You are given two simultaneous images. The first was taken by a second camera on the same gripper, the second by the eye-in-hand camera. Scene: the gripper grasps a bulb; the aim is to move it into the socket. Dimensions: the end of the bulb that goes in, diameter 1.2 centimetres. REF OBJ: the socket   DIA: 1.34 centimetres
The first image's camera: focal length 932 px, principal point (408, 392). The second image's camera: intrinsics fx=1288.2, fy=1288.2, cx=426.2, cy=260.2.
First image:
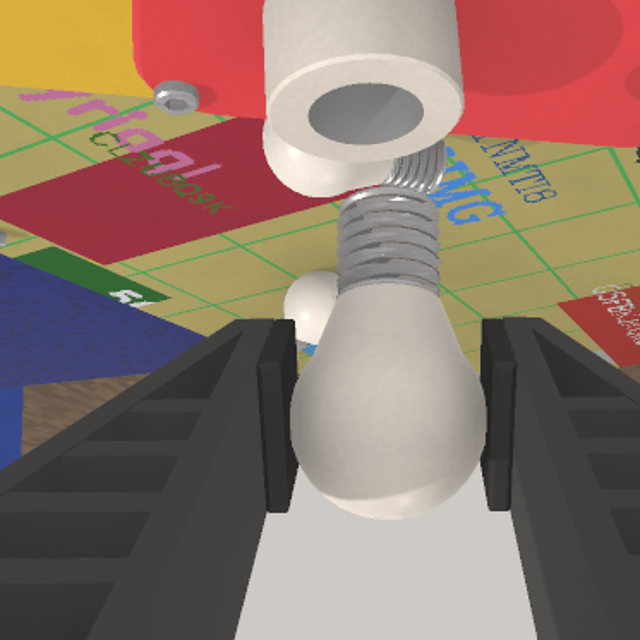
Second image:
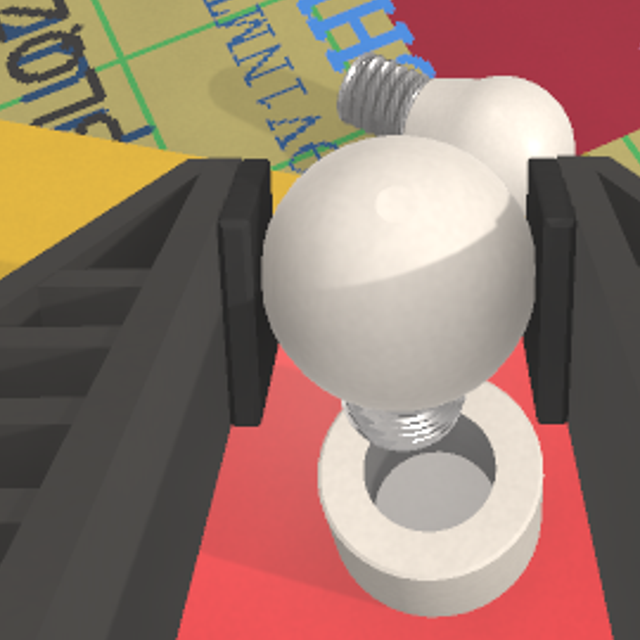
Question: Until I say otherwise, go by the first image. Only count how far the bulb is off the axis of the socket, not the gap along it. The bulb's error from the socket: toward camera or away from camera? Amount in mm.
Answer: Away from camera, 3.2 mm.

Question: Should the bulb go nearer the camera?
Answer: Yes

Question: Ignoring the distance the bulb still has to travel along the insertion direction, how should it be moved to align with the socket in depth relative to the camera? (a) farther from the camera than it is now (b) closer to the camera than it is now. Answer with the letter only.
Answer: b

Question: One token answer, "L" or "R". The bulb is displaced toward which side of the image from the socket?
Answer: R

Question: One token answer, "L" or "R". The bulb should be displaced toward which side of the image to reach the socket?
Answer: L

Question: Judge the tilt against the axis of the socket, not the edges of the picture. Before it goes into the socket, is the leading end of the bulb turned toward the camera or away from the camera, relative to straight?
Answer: away

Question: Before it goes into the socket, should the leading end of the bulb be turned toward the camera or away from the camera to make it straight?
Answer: toward

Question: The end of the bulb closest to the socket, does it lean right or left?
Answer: It leans right.

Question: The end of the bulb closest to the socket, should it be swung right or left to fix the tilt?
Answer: It should be swung left.
